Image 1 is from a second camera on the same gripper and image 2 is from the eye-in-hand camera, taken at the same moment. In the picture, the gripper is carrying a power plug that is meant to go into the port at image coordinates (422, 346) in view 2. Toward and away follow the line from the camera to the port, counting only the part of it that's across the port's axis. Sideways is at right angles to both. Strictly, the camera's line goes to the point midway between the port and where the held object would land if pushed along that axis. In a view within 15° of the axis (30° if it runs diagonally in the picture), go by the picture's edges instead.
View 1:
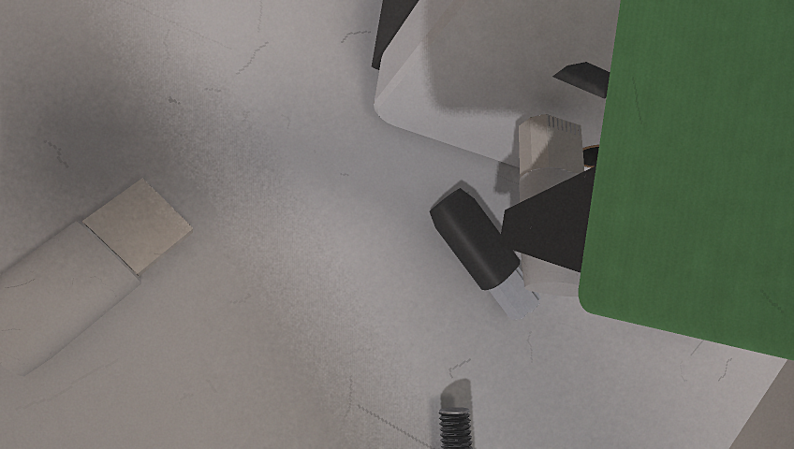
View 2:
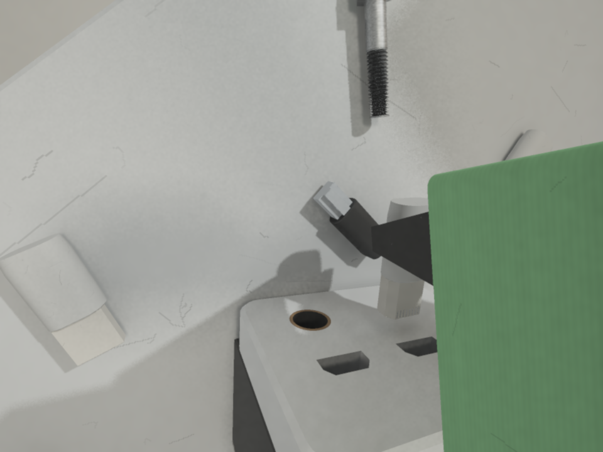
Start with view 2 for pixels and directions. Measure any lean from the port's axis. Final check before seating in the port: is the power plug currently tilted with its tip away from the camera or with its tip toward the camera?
It is tilted with its tip 4.6° away from the camera.

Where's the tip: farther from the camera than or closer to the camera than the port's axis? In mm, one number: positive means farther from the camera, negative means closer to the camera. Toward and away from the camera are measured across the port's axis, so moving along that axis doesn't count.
+10.9

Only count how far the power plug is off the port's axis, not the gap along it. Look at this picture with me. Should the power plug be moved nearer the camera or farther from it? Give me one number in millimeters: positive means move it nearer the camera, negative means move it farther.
+10.9 mm
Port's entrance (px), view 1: [591, 79]
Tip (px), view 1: [553, 126]
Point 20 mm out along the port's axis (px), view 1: [591, 144]
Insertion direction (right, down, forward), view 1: [0.13, -0.95, 0.30]
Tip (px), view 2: [400, 311]
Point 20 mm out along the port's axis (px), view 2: [430, 300]
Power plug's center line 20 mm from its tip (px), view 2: [406, 270]
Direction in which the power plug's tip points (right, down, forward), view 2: [-0.03, 0.95, 0.29]
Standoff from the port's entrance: 7.6 mm
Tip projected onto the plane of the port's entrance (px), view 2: [398, 327]
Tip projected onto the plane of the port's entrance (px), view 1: [553, 104]

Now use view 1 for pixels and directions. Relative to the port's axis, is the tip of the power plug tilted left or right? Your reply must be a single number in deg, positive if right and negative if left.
-4.5
